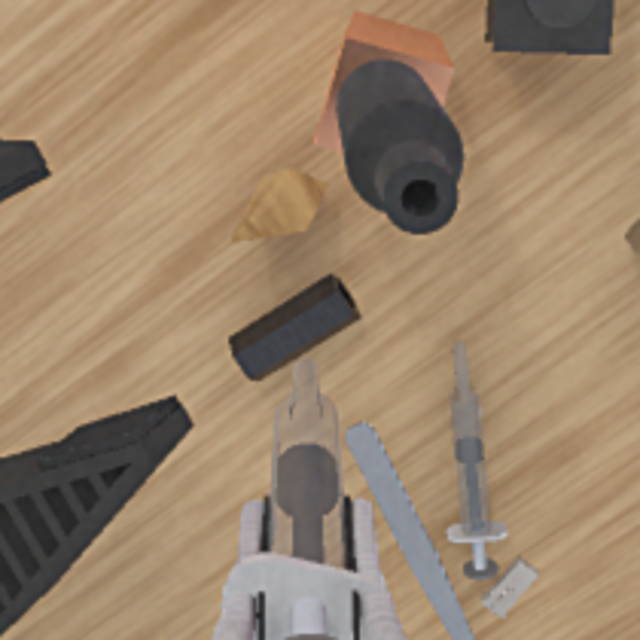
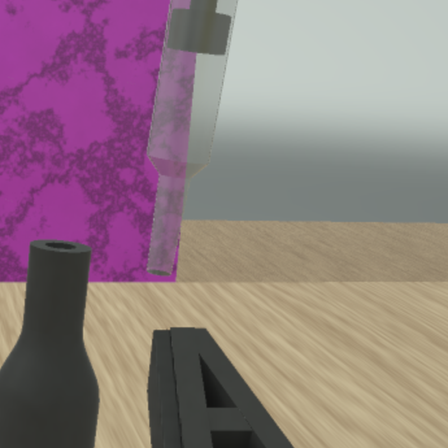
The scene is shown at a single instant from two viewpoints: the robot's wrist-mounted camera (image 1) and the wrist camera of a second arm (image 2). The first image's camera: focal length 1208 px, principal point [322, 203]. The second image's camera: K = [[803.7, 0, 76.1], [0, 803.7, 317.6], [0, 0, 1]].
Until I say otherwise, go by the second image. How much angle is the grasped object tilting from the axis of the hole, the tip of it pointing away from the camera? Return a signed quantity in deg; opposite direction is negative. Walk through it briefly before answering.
If it were straight, the grasped object would be seen about 78° from end-on
It's seen about 78° from end-on
Its back end leans 78 - 78 = 0°
Answer: 0
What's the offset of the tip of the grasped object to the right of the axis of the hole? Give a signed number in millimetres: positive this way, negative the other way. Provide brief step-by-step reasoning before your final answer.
Tip at [158, 272], hole at [60, 245]
Gap along the axis ≈ 3.1 mm
Pushed straight in, it lands at [156, 288]
Its miss has a component of 99.2 px to the right
Scale that way ≈ 4.94 px/mm
Offset = 99.2 / 4.94 = 20.1 mm
Answer: 20.1
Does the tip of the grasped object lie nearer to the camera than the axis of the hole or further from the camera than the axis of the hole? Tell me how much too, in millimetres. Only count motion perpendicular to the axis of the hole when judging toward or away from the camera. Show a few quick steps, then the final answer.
The second image: tip at [158, 272], hole at [60, 245]
The first image: tip at [305, 369], hole at [420, 198]
Let g be the gap along the axis, d the offset away from the second image's camera, and s the offset to the right in the second image
s ≈ 20.1 mm
In the second image it looks -3.1 mm out along the axis: 0.98 g + 0.18 d - 0.01 s = -3.1
In the first image it looks -31.5 mm across the axis (right is positive): 1.0 d + 0.04 s = -31.5
Solving: g = 3.0 mm, d = -32.3 mm
Answer: Nearer, 32.3 mm
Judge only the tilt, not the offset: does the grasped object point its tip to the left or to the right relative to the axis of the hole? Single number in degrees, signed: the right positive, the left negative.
-2
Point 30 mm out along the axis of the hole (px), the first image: [438, 243]
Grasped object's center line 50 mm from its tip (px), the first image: [307, 510]
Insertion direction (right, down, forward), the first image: [-0.02, -0.24, 0.97]
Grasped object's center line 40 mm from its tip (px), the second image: [197, 42]
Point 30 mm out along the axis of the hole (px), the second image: [74, 106]
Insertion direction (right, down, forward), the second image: [-0.10, 0.96, 0.27]
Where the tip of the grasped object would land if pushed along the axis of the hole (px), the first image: [305, 363]
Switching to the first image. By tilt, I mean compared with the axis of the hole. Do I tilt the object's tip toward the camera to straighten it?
No.
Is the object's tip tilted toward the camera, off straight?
Yes.
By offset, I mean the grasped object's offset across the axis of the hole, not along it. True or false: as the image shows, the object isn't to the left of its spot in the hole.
False
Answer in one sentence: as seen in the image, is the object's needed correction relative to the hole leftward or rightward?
Its needed correction is rightward.
